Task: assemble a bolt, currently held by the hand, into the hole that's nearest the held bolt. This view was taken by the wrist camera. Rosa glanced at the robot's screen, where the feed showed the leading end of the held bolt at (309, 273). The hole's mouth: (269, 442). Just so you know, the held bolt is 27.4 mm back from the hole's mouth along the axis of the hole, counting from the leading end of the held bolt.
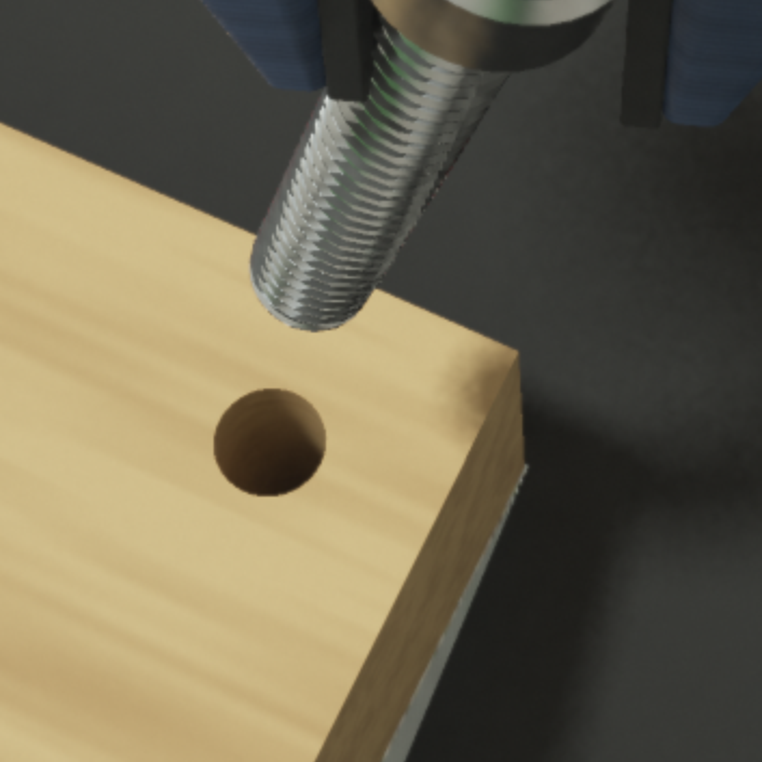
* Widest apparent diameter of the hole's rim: 114 px
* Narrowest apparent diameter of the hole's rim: 107 px
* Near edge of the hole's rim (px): (287, 493)
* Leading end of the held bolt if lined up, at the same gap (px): (216, 311)
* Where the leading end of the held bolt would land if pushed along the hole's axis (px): (348, 409)
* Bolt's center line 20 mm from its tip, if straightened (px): (271, 137)

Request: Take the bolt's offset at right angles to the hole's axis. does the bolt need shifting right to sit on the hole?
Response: no

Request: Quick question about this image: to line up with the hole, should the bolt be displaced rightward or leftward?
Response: It should be displaced leftward.

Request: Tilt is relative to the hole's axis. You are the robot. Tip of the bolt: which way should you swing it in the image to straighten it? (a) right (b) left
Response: a

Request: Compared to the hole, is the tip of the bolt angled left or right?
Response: Left.

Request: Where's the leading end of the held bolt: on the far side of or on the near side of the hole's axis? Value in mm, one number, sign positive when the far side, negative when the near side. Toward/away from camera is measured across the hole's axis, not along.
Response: 0
